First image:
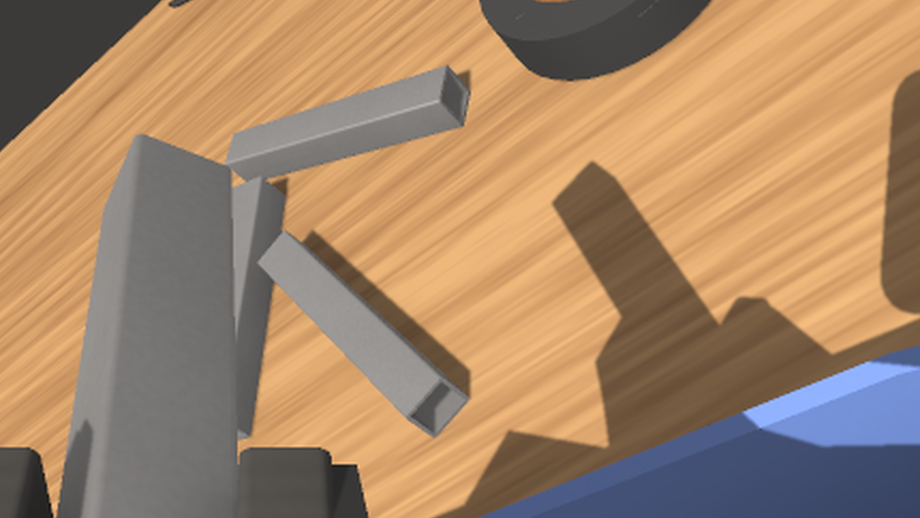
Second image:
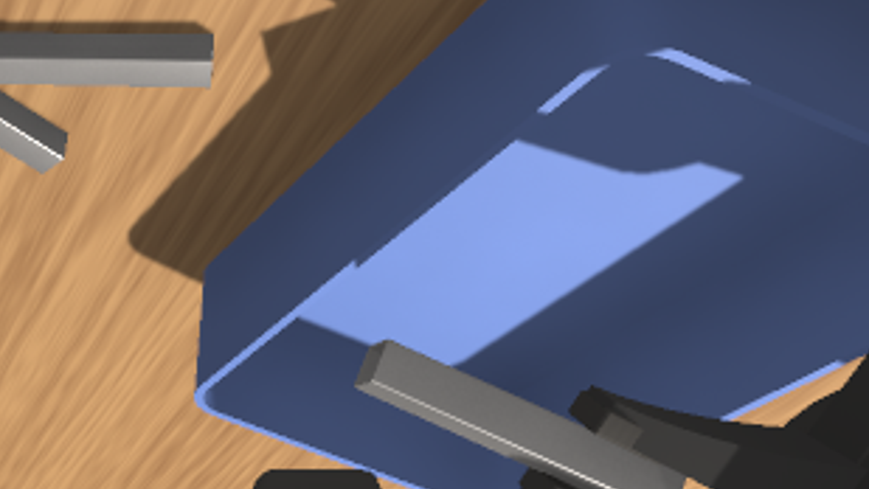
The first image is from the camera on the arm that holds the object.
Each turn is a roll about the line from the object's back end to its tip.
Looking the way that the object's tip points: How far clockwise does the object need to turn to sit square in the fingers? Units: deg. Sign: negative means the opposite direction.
-25
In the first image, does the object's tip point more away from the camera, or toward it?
Away
